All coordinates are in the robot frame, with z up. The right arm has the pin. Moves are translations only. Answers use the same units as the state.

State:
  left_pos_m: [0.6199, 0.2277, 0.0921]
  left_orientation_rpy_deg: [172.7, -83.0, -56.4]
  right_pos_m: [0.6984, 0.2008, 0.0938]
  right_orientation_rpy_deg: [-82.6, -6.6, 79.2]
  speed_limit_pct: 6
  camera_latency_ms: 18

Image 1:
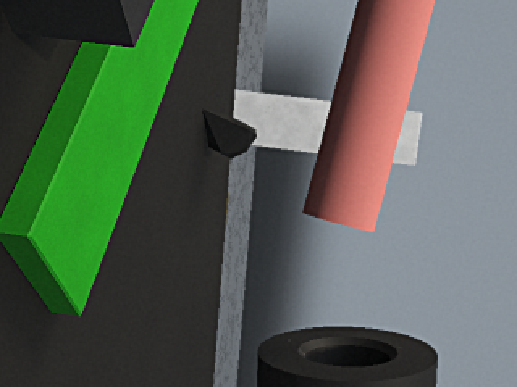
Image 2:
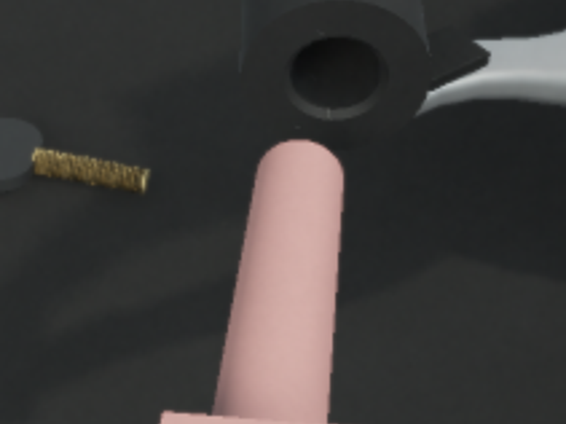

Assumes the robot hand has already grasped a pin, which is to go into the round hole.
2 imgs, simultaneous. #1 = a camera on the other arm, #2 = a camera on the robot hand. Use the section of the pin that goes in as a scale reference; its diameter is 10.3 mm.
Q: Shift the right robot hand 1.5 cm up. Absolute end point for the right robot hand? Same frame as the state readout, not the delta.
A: [0.6984, 0.2008, 0.1088]
